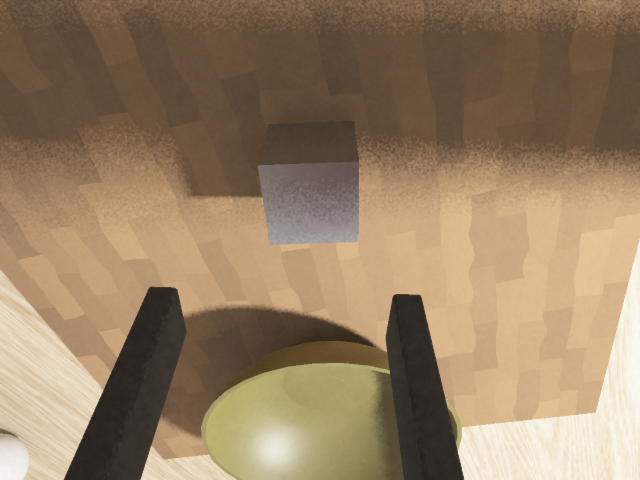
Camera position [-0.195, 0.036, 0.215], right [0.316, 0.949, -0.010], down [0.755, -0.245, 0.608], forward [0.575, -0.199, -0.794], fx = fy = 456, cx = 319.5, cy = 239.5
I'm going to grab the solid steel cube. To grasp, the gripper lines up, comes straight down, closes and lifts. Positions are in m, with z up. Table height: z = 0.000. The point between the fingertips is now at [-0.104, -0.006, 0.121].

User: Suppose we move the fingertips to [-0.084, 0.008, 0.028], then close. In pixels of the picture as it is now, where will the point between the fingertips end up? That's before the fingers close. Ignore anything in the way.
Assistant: [341, 190]

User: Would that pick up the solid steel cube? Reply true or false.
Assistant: false
